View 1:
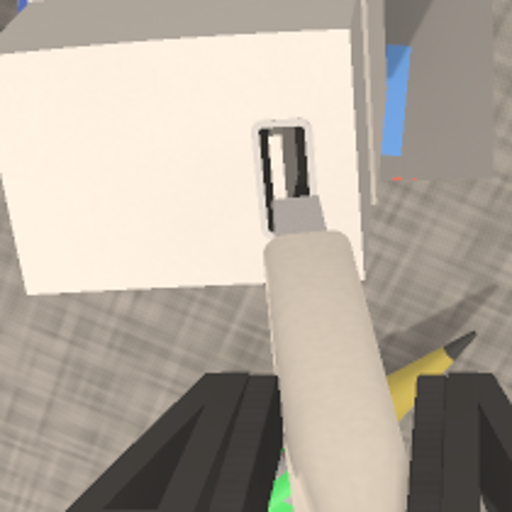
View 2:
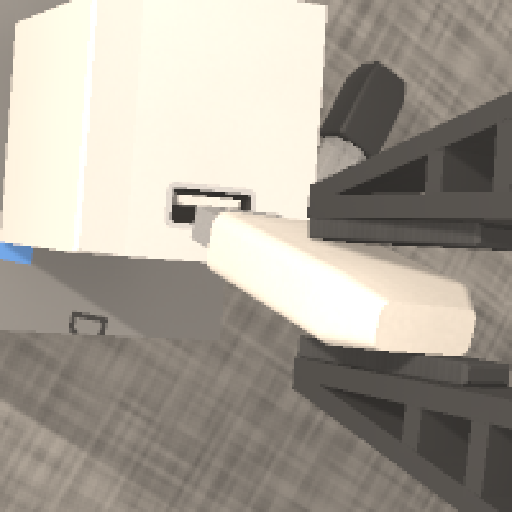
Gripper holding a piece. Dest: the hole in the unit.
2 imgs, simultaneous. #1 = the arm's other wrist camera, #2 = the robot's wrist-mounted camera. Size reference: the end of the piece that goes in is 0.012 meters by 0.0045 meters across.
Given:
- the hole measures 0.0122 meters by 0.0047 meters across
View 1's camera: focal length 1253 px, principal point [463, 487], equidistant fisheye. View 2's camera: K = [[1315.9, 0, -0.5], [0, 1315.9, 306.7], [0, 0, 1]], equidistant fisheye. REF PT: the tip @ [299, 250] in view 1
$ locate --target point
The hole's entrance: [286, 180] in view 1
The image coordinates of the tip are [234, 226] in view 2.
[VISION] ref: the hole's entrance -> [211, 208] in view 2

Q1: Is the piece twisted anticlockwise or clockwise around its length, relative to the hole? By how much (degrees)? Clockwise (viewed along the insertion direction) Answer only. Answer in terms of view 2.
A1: clockwise, 1.0 degrees
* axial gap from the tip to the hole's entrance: 12.0 mm
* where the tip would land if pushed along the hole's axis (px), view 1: [309, 197]
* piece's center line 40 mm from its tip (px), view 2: [385, 307]
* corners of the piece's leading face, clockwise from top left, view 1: [271, 198], [318, 193], [325, 300], [280, 305]
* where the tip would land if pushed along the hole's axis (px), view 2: [196, 223]

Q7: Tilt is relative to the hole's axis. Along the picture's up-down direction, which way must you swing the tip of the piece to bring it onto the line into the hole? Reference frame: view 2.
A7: Downward

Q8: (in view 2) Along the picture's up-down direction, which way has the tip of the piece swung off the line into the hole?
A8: Upward
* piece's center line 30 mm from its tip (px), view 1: [335, 439]
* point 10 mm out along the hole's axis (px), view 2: [243, 209]

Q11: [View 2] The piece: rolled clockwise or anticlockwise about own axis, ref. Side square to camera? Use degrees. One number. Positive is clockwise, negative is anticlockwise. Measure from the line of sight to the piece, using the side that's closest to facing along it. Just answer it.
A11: -19.7

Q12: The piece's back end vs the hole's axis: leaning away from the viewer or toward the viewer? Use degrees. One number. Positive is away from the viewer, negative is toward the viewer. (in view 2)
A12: -2.0

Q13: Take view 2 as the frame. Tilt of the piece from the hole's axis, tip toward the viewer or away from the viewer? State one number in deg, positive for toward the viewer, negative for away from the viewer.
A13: -2.0
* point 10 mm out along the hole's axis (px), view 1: [275, 223]
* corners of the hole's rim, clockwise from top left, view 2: [172, 187], [251, 195], [248, 228], [170, 221]

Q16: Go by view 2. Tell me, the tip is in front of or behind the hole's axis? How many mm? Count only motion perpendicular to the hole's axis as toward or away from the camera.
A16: in front, 2.1 mm

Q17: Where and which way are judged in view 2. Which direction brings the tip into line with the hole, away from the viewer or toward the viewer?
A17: away
